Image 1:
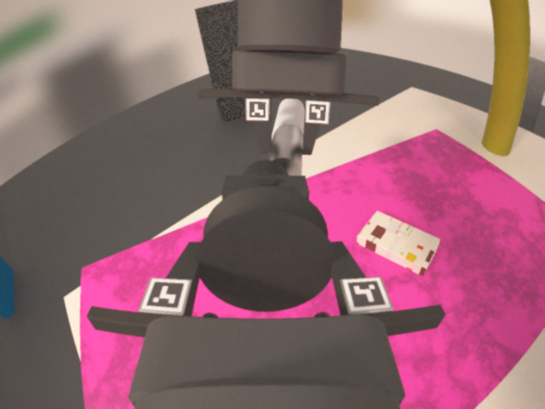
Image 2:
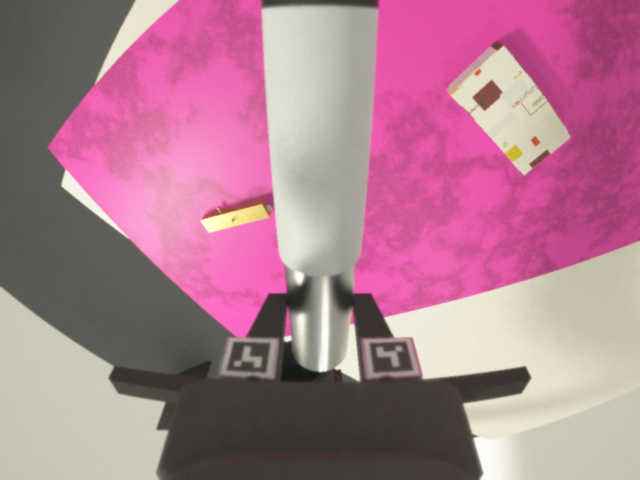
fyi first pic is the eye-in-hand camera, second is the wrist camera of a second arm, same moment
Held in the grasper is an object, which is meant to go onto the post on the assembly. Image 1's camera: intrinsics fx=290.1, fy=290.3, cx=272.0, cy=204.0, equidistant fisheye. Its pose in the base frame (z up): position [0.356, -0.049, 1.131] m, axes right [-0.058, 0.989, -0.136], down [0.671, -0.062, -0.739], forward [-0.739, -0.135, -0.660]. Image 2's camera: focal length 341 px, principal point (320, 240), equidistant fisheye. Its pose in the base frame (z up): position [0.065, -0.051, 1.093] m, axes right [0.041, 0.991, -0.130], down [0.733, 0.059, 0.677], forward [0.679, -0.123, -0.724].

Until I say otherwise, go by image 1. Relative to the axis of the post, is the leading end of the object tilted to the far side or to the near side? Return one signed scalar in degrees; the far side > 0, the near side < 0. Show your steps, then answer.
Leading end at (265, 182)
50 mm back along its center line: (265, 229)
If it were straight, that would be at (253, 237)
The difference has a component of 9.0 px to the near side
At about 1.45 px/mm, that's 9.0 / 1.45 = 6.2 mm
Its back end leans asin(6.2 / 50) = 7° that way, so its leading end points to the far side
Final answer: 7
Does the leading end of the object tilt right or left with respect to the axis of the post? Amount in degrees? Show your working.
Leading end at (265, 182)
50 mm back along its center line: (265, 229)
If it were straight, that would be at (253, 237)
The difference has a component of 10.5 px right
At about 2.03 px/mm, that's 10.5 / 2.03 = 5.2 mm
Its back end leans asin(5.2 / 50) = 6° that way, so its leading end points left
Final answer: 6 degrees left
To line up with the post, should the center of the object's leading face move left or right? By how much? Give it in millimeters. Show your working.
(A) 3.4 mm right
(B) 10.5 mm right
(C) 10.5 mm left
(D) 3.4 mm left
Leading end at (265, 182), post at (283, 174)
Gap along the axis ≈ 12.0 mm
Pushed straight on, it lands at (267, 172)
Its miss has a component of 15.7 px left
Scale that way ≈ 1.5 px/mm
Offset = 15.7 / 1.5 = 10.5 mm
Final answer: B
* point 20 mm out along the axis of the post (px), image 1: (281, 191)
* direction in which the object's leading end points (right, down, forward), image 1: [-0.02, -0.52, 0.85]
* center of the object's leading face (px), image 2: (297, 362)
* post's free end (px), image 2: (320, 347)
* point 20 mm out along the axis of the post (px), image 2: (320, 369)
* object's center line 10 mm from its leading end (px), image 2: (301, 374)
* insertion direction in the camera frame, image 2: [0.00, -0.78, -0.62]
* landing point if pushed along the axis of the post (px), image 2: (296, 348)
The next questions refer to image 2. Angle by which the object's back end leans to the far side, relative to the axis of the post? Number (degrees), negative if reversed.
-7
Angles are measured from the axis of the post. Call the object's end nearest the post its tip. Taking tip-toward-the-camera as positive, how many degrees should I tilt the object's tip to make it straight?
7 degrees
